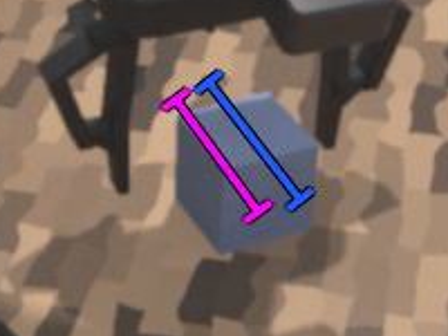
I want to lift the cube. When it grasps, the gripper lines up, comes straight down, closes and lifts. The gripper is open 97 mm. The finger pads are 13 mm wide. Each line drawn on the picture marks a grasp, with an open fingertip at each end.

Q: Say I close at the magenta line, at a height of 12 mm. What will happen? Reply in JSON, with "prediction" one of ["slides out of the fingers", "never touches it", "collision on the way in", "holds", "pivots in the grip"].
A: {"prediction": "collision on the way in"}
